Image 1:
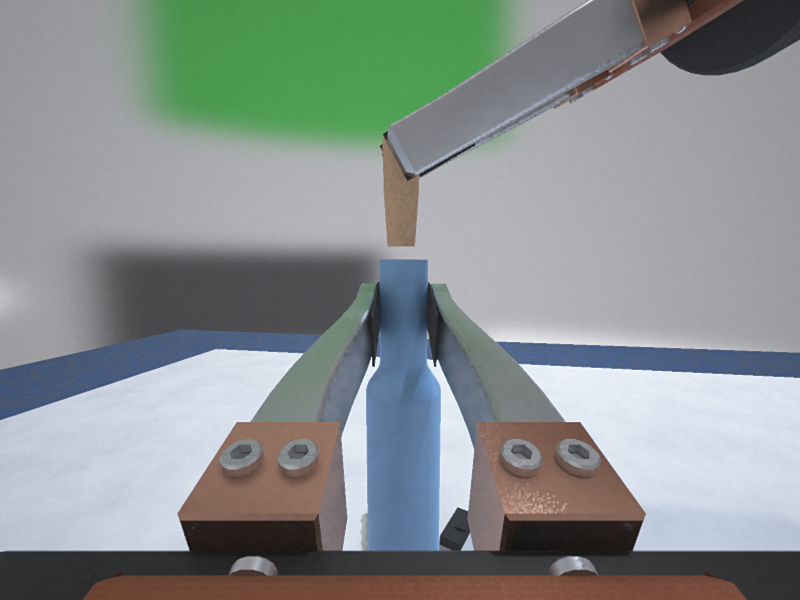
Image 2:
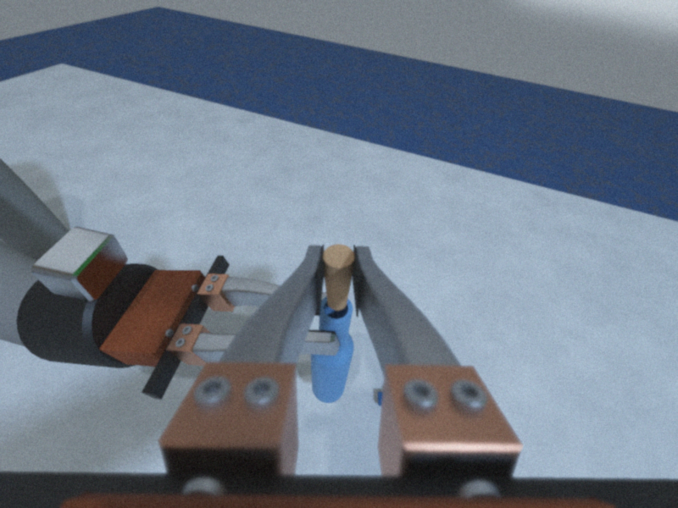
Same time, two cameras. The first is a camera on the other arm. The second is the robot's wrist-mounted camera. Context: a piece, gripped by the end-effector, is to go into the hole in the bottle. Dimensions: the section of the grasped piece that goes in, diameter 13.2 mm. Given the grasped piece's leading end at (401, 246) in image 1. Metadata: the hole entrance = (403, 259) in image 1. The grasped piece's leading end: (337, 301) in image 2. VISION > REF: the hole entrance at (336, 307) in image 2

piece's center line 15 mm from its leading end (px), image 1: (401, 206)
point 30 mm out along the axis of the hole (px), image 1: (403, 179)
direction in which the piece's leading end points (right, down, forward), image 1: [0.00, 0.99, 0.16]
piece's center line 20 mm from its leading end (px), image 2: (337, 280)
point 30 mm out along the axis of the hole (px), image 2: (339, 276)
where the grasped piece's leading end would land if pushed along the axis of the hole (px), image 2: (336, 306)
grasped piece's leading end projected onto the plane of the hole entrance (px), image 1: (401, 259)

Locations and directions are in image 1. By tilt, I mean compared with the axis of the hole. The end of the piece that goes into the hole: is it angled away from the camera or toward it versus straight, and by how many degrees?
Away from the camera, 2°

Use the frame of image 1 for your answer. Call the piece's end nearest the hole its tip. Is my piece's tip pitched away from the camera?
Yes.
